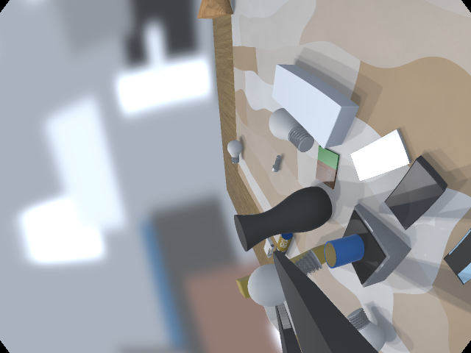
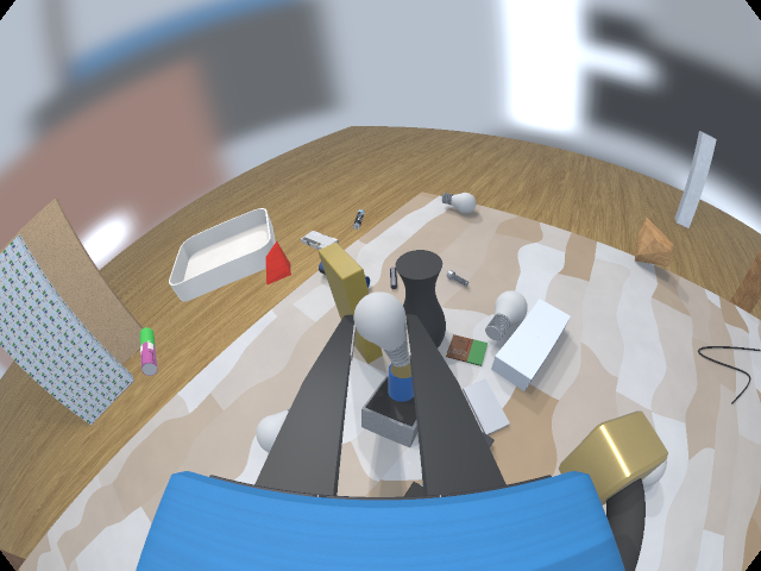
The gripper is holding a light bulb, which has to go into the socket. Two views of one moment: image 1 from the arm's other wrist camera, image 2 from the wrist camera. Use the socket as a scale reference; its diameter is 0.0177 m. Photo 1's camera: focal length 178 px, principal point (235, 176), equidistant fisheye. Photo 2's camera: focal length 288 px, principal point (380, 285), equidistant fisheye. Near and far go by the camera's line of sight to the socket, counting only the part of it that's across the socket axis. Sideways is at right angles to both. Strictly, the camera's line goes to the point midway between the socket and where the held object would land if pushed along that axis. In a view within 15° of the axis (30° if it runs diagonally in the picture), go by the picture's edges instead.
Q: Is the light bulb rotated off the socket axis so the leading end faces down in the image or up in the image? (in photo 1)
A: Up

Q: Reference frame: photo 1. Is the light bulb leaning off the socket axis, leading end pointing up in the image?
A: Yes

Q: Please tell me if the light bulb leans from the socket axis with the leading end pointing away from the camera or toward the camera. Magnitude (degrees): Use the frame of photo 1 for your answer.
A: Toward, 15°

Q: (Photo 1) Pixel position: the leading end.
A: (316, 258)

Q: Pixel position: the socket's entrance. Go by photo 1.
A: (330, 254)

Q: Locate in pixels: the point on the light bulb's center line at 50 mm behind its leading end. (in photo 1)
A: (253, 293)

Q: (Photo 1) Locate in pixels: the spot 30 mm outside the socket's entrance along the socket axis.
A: (289, 263)

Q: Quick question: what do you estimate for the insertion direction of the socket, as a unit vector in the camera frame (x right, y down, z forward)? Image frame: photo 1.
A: [0.99, -0.10, -0.02]

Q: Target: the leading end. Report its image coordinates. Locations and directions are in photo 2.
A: (403, 358)

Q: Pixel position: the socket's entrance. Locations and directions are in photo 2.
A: (403, 369)

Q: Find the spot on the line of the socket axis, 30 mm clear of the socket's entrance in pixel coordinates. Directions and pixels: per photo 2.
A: (405, 335)

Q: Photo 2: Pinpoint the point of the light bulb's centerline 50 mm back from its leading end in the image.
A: (369, 300)

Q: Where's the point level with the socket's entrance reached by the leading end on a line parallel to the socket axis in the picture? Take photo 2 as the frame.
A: (403, 369)

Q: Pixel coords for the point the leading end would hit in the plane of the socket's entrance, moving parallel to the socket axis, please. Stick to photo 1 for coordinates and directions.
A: (330, 255)

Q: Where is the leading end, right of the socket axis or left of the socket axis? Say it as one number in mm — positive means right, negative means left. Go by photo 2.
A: -0.1
